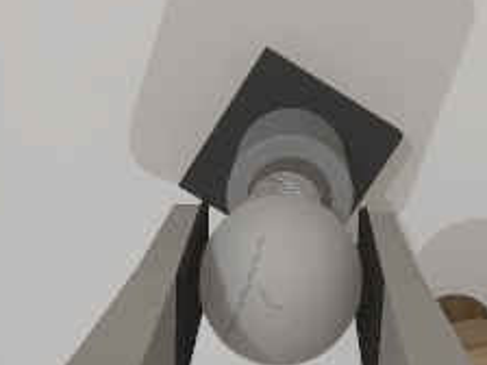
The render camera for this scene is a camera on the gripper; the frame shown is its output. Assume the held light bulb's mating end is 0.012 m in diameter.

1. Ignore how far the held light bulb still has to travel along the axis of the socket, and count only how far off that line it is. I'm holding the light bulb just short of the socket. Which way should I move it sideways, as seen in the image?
Right.
